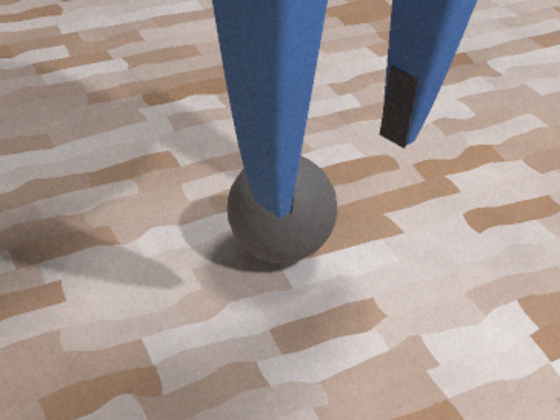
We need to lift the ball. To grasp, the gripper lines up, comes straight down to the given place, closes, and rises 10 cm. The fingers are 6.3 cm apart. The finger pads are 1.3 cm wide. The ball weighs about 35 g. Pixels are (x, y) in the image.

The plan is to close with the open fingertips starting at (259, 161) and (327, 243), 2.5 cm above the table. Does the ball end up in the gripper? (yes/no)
yes
